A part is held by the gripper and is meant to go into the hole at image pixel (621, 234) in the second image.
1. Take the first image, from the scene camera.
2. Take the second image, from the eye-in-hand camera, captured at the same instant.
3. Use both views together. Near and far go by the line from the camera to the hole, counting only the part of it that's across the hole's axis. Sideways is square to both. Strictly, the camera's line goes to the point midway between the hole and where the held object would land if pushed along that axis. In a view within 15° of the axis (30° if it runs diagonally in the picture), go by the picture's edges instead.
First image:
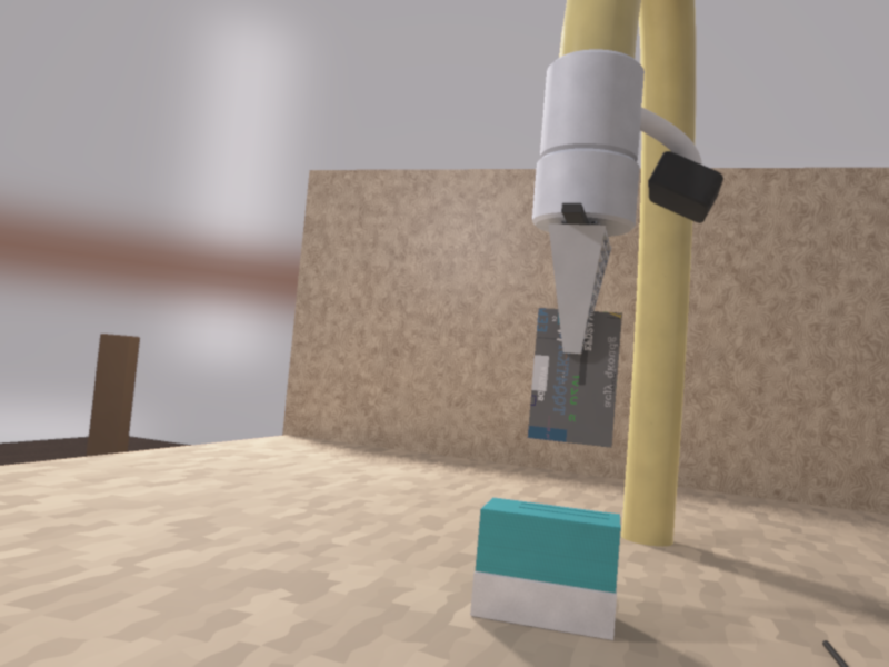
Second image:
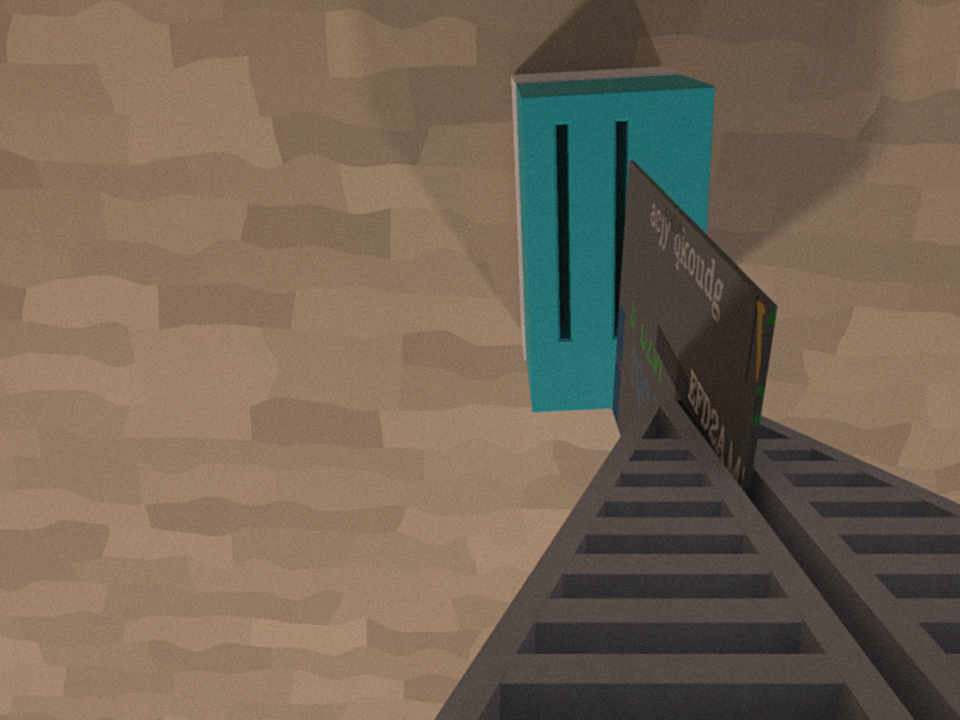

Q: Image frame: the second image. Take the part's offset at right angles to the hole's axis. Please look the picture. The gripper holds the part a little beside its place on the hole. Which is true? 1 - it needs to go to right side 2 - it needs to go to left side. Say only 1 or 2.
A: 1
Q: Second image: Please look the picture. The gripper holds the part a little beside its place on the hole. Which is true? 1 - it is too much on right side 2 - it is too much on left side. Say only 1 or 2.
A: 2
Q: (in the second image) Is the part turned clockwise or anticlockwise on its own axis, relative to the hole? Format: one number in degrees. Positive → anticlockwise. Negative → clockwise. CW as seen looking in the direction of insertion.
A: -3.1
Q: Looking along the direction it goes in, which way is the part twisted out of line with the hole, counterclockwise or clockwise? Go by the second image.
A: It's twisted 3.1° clockwise out of line.
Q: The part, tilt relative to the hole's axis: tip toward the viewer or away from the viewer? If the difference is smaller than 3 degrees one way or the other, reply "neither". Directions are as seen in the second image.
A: neither
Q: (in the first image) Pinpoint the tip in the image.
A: (568, 442)
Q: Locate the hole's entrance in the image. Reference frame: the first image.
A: (563, 513)
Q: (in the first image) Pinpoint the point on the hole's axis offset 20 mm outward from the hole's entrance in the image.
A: (566, 481)
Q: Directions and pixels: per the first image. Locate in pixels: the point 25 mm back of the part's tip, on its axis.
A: (572, 404)
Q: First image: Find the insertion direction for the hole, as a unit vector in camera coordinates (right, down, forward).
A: [-0.09, 0.99, -0.05]
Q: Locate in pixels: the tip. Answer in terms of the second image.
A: (622, 292)
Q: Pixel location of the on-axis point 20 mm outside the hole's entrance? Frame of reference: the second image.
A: (634, 256)
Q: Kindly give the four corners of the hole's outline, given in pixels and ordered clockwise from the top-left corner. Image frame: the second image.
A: (616, 121), (629, 120), (625, 336), (614, 337)
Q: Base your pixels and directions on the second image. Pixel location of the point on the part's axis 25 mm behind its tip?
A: (643, 336)
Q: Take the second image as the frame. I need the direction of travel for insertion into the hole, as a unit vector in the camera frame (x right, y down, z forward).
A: [0.00, -0.40, 0.92]
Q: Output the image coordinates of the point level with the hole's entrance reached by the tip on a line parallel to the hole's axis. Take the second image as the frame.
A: (596, 239)
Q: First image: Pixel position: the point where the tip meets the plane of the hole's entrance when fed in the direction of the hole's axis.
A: (563, 511)
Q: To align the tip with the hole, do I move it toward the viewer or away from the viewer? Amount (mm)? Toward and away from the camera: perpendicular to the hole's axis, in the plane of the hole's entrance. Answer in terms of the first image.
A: 6.4 mm toward
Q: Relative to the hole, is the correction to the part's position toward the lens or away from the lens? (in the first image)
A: Toward the lens
